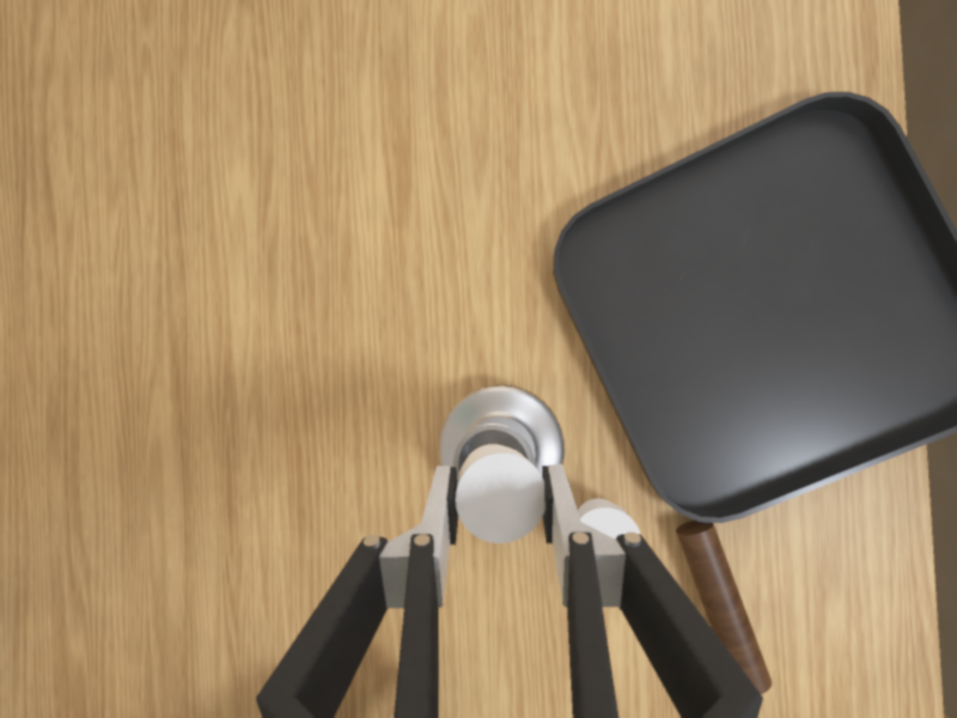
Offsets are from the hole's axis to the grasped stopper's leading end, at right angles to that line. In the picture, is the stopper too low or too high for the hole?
It's too low in the picture.
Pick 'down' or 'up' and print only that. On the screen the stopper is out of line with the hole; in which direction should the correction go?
up
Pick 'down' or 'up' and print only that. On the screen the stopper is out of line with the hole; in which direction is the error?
down
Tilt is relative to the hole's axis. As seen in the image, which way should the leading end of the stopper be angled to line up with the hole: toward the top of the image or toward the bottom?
bottom
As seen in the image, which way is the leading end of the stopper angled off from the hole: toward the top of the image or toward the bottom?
top
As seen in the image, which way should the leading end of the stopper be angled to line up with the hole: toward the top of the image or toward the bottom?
bottom
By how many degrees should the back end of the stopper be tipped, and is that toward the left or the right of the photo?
12°, toward the left.
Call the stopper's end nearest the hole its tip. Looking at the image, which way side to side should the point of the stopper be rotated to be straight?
Right
